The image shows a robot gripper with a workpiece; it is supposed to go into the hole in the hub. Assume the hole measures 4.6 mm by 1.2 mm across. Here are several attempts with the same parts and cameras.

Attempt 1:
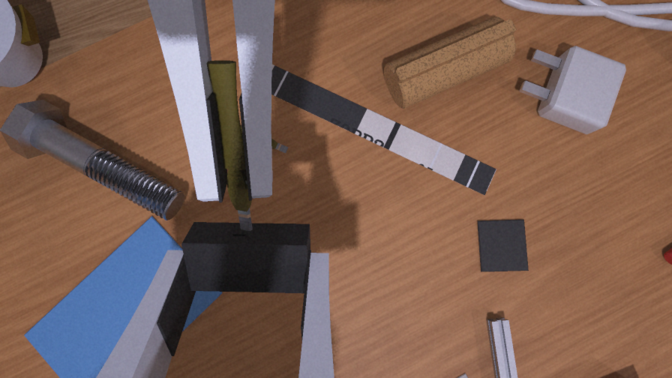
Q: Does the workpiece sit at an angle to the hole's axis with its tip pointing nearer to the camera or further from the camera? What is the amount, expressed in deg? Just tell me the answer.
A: 3° nearer
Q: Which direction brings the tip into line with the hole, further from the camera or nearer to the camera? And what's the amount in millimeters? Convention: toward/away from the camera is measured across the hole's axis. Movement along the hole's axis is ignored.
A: 0.6 mm further
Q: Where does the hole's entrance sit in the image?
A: (239, 235)
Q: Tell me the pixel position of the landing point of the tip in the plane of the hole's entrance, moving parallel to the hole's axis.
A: (246, 235)
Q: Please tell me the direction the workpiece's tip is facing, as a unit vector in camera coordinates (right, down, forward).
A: [0.04, 0.89, 0.45]

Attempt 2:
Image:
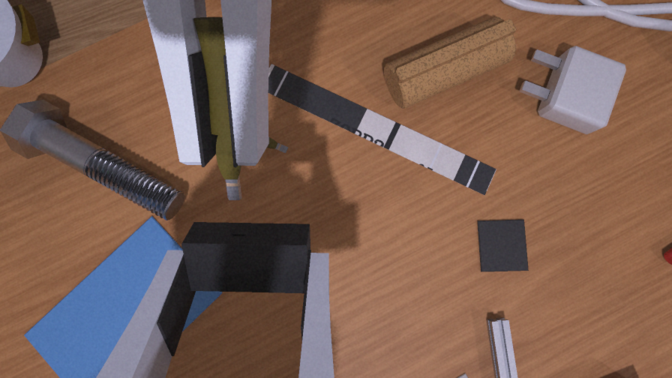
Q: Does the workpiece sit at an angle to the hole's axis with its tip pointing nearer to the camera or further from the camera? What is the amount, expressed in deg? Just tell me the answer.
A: 0°
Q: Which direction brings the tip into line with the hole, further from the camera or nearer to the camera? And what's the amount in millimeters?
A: 0.0 mm
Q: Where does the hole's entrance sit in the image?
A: (239, 235)
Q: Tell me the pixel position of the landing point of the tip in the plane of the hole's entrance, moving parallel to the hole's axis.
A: (239, 235)
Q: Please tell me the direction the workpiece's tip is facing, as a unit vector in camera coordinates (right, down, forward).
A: [0.01, 0.88, 0.48]

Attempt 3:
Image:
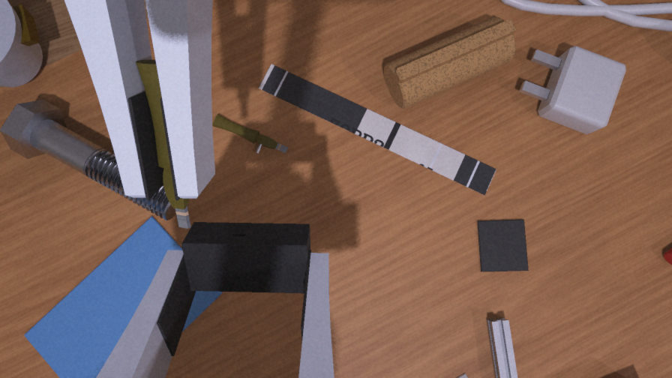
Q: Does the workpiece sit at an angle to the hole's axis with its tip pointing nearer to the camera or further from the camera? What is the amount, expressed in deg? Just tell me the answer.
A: 1° nearer
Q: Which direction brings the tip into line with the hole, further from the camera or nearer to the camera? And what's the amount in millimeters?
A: 6.5 mm nearer
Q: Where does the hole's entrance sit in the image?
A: (239, 235)
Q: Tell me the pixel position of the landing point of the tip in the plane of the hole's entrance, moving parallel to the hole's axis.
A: (185, 233)
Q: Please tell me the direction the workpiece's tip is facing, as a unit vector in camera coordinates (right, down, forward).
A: [0.01, 0.88, 0.47]

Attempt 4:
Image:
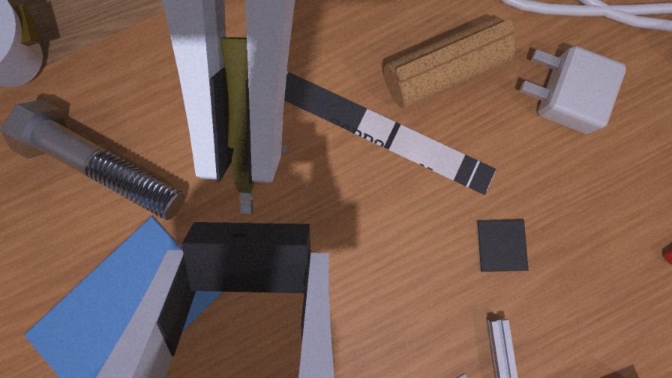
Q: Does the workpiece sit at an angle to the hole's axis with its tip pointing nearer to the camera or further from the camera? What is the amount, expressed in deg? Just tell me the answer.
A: 4° nearer
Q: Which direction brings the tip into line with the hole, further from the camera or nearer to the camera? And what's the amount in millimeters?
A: 0.1 mm nearer
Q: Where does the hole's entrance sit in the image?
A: (239, 235)
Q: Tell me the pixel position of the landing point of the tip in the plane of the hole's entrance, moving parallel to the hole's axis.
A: (248, 233)
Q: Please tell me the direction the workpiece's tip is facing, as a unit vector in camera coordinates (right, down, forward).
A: [-0.02, 0.91, 0.41]

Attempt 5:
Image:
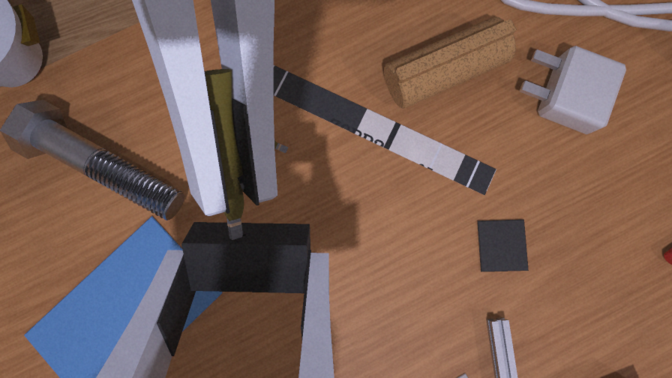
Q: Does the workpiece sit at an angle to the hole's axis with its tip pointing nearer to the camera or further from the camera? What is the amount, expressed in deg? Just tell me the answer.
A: 0°
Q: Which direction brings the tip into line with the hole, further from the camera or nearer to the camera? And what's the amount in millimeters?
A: 2.0 mm further
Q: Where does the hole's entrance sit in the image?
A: (239, 235)
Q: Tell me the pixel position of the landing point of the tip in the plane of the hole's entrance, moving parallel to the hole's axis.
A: (237, 239)
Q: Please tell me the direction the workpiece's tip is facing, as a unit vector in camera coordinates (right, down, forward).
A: [0.01, 0.88, 0.48]

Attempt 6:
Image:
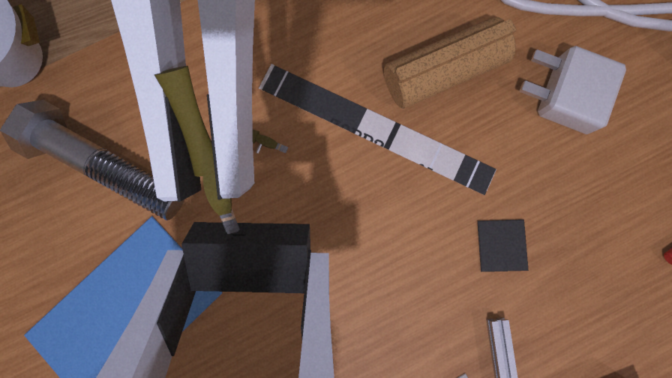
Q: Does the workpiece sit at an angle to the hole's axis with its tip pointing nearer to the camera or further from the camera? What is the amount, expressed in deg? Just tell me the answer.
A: 4° nearer
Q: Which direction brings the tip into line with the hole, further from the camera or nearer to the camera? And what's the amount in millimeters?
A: 0.2 mm further
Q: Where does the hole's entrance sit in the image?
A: (239, 235)
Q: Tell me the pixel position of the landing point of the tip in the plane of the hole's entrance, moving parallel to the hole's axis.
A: (233, 236)
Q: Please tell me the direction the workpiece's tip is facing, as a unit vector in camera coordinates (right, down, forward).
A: [0.21, 0.86, 0.46]

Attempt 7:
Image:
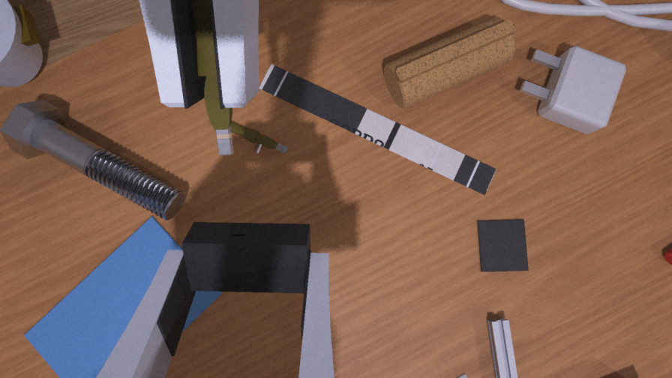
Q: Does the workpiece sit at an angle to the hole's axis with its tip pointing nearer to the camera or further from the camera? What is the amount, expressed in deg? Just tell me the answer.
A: 8° nearer
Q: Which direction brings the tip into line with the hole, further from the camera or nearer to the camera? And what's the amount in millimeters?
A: 2.4 mm further
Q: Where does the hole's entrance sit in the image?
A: (239, 235)
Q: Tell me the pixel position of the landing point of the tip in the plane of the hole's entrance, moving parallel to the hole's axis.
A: (237, 239)
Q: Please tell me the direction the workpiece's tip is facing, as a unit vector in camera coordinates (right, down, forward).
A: [0.05, 0.93, 0.36]
